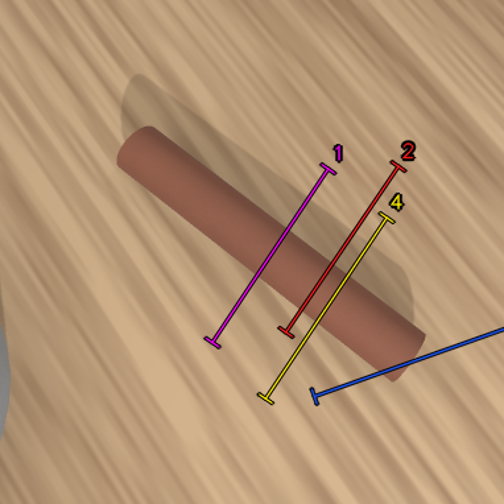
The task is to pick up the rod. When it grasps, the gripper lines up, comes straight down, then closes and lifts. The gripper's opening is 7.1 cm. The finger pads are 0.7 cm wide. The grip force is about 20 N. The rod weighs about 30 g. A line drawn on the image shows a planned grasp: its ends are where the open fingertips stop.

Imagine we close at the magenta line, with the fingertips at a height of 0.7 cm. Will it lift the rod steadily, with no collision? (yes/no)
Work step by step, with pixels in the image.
Open fingertips: [212, 342] and [328, 168]
Way in: clear.
The fingers overlap it by 1.2 cm from their tips.
Width at the pads: 1.9 cm
Once gripped, the pads press on it head-on.
Weight: about 30 g
Center of mass: [266, 247], 0.2 cm horizontally from the middle of where it's gripped
The pads can hold that.
Answer: yes
